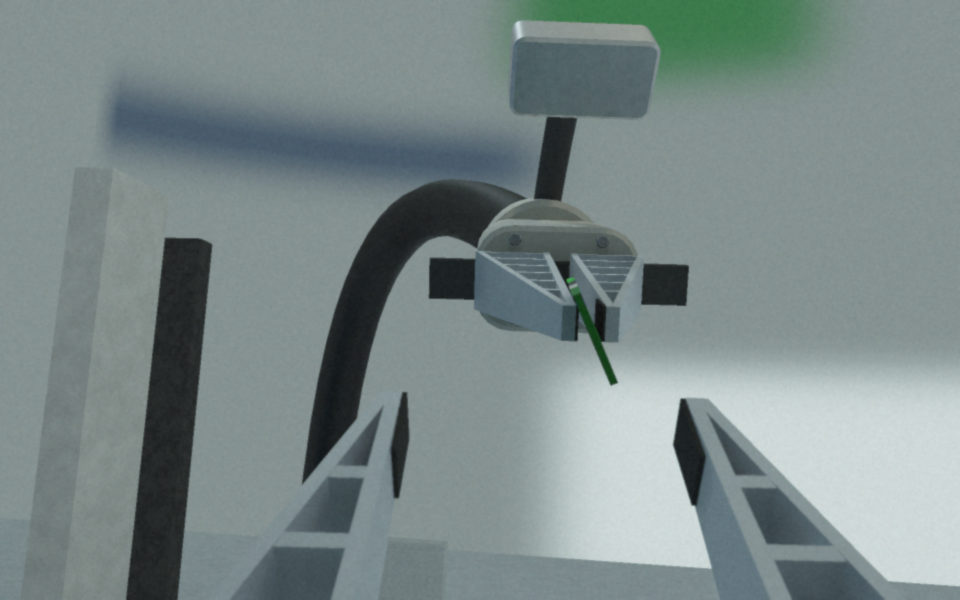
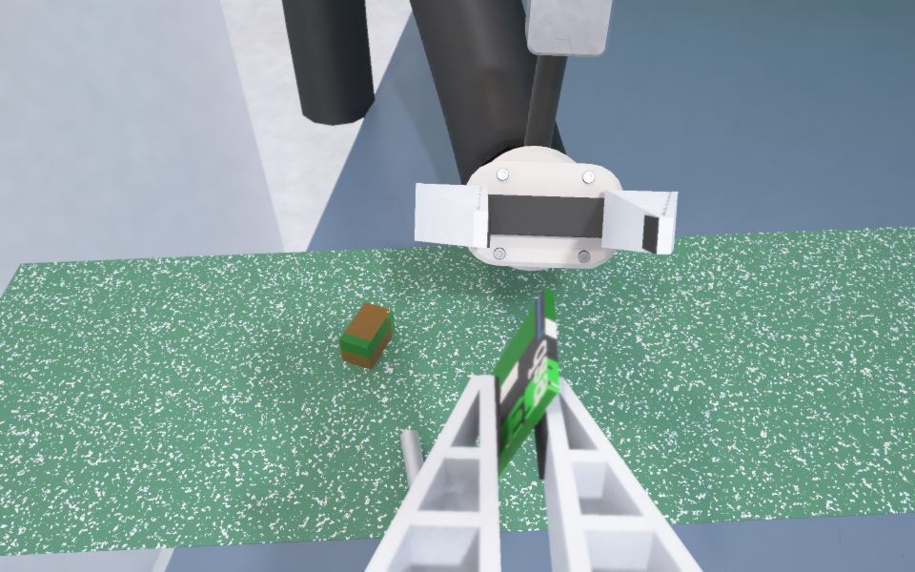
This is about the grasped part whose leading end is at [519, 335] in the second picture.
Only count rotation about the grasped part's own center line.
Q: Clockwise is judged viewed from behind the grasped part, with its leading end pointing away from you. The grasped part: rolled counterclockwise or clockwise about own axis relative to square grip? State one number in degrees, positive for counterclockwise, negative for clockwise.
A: -25
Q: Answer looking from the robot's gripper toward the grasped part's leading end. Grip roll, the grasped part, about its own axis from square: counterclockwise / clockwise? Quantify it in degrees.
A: Clockwise, 25 degrees
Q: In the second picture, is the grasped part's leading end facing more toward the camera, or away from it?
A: Away
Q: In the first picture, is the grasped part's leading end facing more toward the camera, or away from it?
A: Toward
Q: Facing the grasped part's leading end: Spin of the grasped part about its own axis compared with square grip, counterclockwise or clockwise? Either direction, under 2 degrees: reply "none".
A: Counterclockwise
